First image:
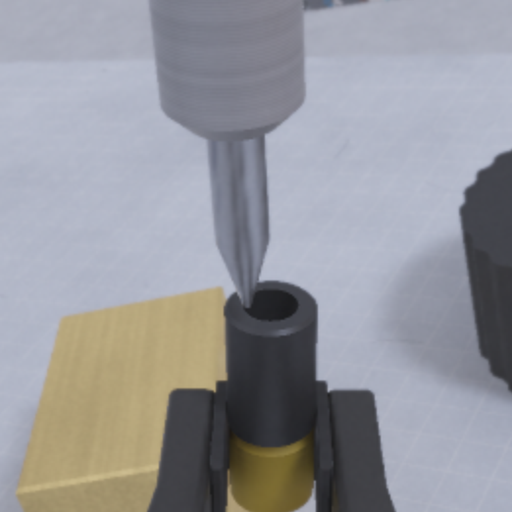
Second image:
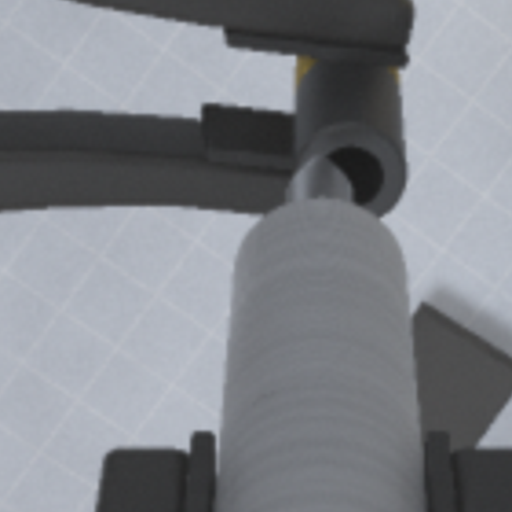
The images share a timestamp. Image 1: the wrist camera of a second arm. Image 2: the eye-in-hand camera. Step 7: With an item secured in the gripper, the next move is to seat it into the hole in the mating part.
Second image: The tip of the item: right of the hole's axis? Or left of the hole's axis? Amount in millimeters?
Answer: 2 mm left
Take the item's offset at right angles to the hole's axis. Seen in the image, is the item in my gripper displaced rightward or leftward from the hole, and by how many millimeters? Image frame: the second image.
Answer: Leftward, 2 mm
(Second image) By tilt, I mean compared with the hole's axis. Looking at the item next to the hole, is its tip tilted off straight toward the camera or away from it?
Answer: Its tip is tilted off away from the camera.
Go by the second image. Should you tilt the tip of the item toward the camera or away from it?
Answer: toward
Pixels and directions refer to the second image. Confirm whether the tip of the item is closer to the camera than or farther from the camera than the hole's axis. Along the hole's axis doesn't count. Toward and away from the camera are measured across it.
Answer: closer
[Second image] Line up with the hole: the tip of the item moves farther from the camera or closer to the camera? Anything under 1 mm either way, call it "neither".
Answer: farther
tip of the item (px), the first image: (247, 305)
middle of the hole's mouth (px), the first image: (270, 304)
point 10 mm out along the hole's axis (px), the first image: (270, 218)
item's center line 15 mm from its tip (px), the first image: (237, 168)
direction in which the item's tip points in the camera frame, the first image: [0.05, 0.79, 0.61]
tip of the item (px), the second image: (319, 156)
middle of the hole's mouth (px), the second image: (350, 177)
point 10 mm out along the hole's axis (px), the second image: (351, 233)
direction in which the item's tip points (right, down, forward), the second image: [0.00, -0.46, 0.89]
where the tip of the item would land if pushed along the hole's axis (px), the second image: (319, 146)
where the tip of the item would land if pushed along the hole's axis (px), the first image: (247, 322)
